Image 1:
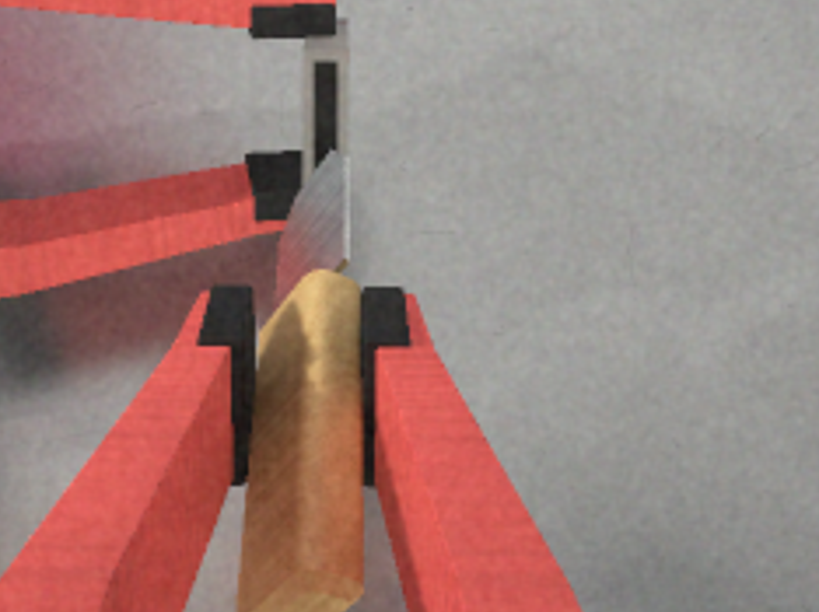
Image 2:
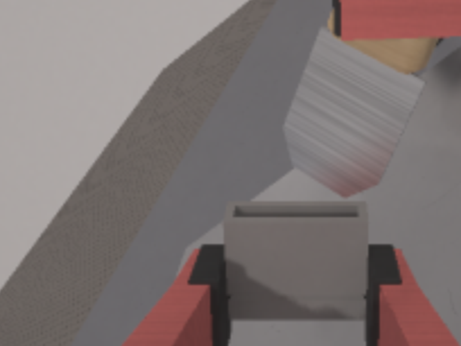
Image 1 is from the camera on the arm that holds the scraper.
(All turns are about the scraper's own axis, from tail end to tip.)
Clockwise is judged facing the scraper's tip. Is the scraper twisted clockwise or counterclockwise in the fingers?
counterclockwise
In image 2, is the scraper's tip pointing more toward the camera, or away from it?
away
